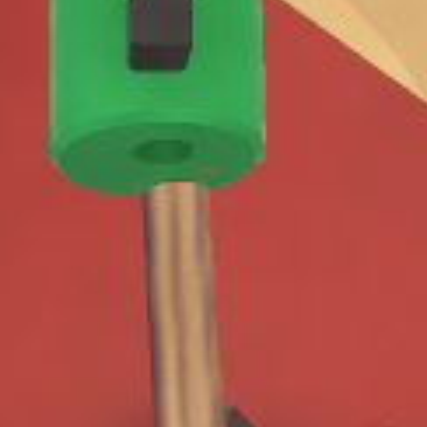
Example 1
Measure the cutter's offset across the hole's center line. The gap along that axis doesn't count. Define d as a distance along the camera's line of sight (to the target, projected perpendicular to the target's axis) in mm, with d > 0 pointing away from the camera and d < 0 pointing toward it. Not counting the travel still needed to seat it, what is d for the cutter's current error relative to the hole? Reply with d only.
-15

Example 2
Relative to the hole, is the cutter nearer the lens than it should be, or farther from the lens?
Nearer

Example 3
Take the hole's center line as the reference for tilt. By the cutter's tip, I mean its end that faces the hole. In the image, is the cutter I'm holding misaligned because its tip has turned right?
No

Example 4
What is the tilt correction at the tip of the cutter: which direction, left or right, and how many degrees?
Right, 3°

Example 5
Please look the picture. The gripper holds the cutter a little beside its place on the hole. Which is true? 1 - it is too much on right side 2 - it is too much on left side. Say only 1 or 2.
1

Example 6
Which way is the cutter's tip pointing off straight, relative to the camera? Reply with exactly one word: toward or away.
away
